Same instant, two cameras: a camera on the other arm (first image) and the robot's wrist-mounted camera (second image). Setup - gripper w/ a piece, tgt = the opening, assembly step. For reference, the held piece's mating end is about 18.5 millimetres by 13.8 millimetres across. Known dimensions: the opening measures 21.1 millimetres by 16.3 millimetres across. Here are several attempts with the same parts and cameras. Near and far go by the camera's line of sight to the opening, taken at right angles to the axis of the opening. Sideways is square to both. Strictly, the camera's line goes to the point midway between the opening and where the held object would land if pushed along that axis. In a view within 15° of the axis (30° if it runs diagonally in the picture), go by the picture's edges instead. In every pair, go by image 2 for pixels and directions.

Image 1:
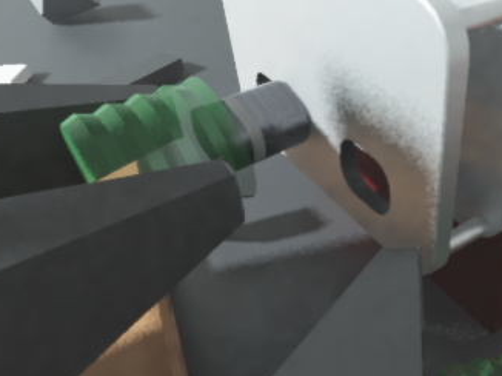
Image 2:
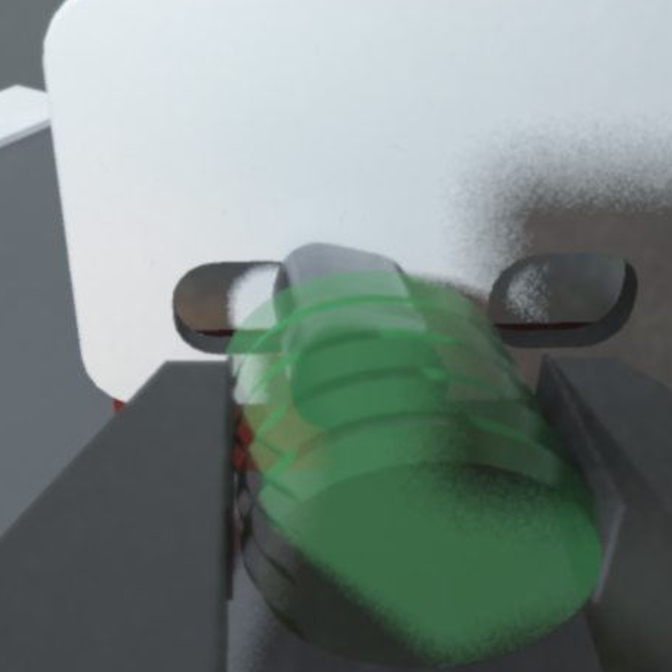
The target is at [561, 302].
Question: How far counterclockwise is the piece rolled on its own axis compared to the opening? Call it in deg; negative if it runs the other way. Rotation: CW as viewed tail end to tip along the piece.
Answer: -16
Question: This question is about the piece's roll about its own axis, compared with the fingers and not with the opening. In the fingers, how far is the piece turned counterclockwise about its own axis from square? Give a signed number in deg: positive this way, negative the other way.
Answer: -16
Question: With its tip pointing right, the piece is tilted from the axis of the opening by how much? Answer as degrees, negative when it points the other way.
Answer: -3
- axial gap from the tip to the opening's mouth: 1 mm

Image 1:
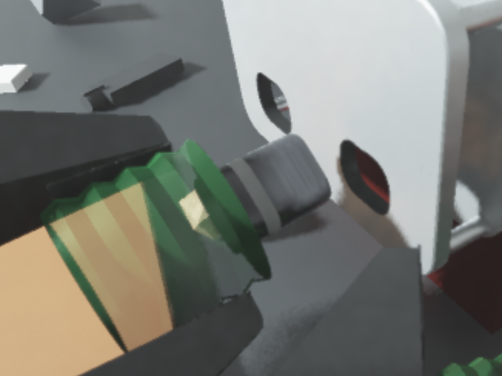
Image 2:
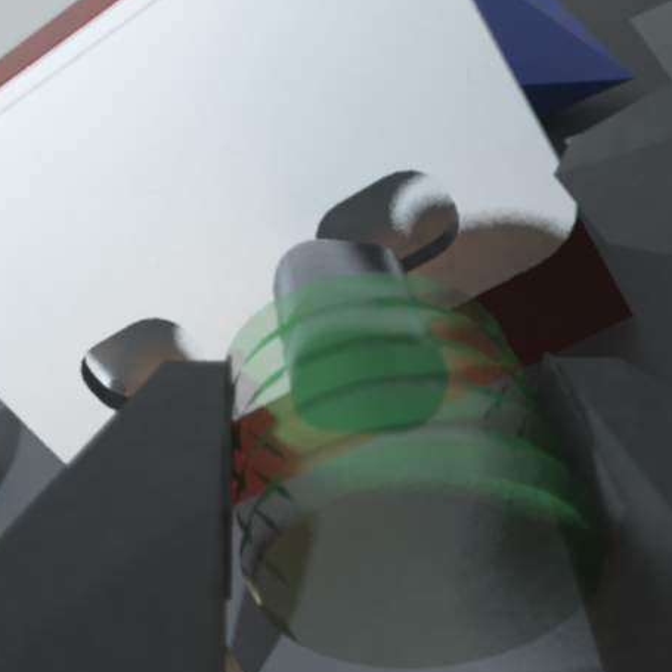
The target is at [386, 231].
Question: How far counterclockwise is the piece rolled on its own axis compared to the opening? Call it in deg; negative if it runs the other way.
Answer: -41
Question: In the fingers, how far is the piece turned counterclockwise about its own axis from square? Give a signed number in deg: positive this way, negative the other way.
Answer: -9
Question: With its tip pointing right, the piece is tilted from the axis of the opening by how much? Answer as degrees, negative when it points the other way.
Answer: -4
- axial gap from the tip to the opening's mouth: 10 mm
